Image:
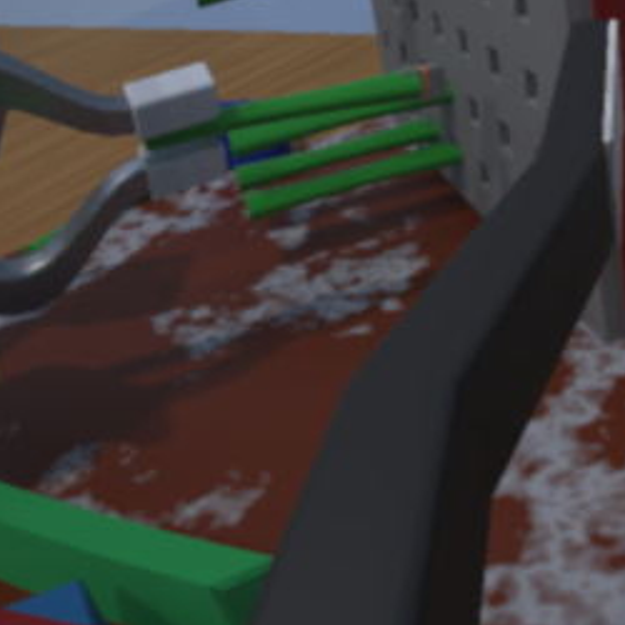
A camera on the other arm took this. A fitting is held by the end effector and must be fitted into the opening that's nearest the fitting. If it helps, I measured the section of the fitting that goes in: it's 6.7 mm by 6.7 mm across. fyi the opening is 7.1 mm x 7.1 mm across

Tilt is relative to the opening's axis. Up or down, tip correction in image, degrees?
Up 3.6°

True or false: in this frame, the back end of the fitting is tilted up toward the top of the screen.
True

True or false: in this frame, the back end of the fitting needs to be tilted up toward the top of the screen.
False
